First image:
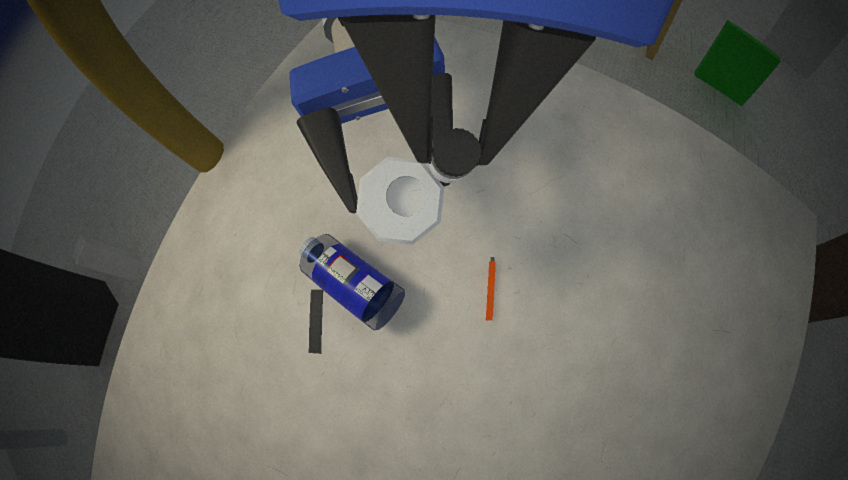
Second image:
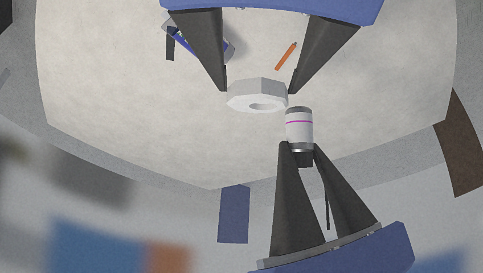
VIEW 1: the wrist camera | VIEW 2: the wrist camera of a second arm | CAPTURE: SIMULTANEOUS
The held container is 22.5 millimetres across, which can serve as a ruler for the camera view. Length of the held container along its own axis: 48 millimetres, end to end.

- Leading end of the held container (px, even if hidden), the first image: (447, 164)
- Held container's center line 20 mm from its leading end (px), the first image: (451, 159)
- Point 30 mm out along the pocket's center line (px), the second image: (262, 140)
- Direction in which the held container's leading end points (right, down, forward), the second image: [0.01, -0.99, 0.12]
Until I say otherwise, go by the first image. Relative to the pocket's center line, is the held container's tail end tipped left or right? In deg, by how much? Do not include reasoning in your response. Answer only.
0 deg
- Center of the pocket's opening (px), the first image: (406, 196)
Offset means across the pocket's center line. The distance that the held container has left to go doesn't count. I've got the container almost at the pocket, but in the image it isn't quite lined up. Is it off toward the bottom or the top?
top
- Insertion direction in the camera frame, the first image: [-0.01, -0.10, 0.99]
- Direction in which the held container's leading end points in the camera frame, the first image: [-0.02, -0.09, 1.00]
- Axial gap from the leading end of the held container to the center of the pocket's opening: 4 mm
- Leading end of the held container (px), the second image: (298, 109)
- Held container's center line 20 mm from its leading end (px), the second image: (299, 132)
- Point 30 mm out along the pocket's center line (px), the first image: (404, 194)
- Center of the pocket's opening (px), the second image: (262, 106)
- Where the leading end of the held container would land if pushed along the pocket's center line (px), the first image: (447, 165)
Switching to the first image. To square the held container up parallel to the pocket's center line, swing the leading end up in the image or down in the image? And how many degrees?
0 deg
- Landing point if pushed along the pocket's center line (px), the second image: (298, 104)
